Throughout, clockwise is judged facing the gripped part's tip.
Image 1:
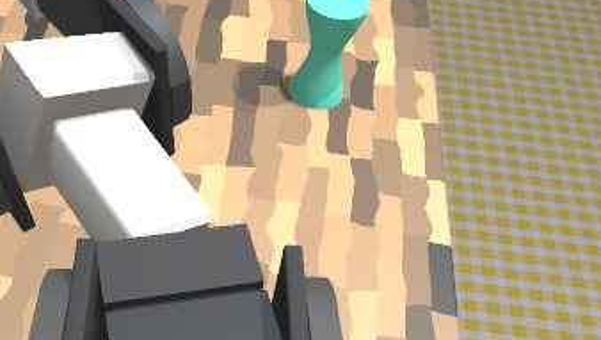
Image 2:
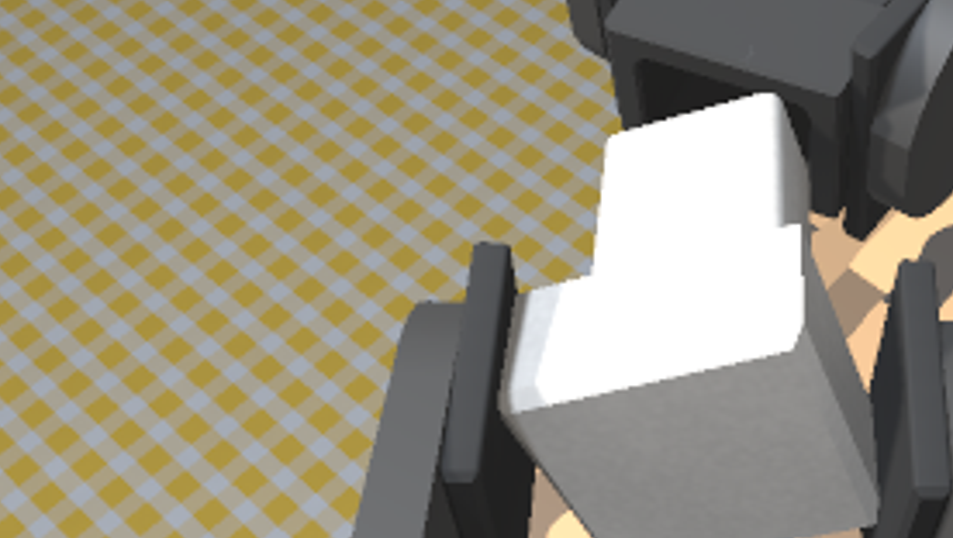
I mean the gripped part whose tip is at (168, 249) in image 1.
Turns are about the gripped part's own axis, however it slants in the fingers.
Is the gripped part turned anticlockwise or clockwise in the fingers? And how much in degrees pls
clockwise, 21°
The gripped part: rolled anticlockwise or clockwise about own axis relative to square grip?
clockwise
